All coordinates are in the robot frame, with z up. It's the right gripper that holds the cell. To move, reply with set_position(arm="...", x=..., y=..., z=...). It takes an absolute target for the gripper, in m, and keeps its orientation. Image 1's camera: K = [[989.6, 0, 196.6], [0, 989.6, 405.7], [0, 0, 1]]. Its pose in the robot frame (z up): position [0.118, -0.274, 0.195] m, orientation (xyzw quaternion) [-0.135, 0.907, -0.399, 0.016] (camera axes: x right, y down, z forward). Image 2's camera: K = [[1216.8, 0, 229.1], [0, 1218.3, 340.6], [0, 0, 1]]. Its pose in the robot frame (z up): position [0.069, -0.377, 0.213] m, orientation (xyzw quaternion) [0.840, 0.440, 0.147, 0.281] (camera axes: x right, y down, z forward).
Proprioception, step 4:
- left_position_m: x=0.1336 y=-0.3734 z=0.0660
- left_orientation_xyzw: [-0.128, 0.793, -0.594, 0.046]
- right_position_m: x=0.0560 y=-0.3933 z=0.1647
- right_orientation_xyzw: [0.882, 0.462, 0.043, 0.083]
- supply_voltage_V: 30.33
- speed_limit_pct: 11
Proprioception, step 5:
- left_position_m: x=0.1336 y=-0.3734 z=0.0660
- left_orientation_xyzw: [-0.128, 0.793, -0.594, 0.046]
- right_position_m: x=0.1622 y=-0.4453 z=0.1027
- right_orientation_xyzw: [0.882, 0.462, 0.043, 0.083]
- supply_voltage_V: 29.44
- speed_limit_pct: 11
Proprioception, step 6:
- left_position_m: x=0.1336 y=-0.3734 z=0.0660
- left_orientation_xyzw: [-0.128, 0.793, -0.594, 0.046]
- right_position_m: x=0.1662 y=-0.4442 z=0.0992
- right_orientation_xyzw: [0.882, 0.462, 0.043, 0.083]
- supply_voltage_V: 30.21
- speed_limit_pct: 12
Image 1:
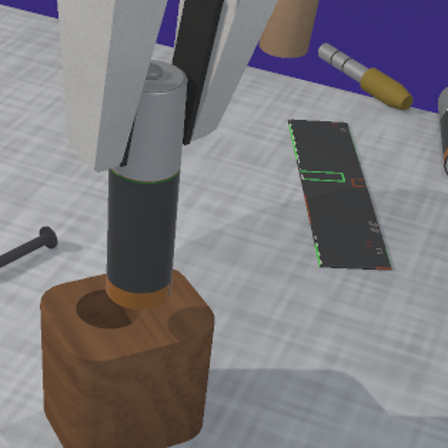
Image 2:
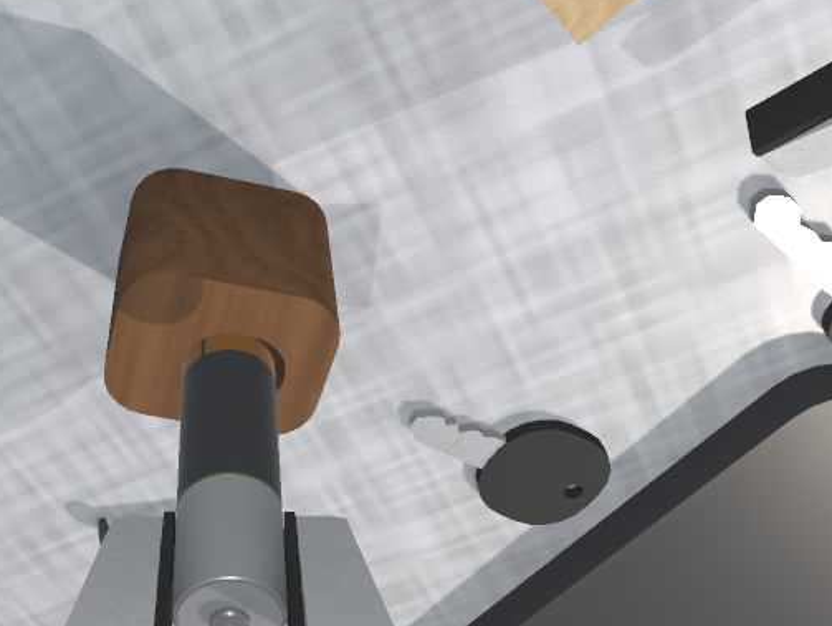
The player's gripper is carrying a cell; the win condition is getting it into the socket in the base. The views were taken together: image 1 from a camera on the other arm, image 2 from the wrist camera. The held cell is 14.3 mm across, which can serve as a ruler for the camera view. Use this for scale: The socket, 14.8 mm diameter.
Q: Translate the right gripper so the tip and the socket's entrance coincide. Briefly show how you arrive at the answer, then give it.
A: Now at x=0.1662 y=-0.4442 z=0.0992
Move by x=0.0078 y=-0.0030 z=-0.0092
x: 0.1662 + 0.0078 = 0.1740
y: -0.4442 - 0.0030 = -0.4472
z: 0.0992 - 0.0092 = 0.0900
=> set_position(arm="right", x=0.1740, y=-0.4472, z=0.0900)
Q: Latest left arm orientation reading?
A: [-0.128, 0.793, -0.594, 0.046]
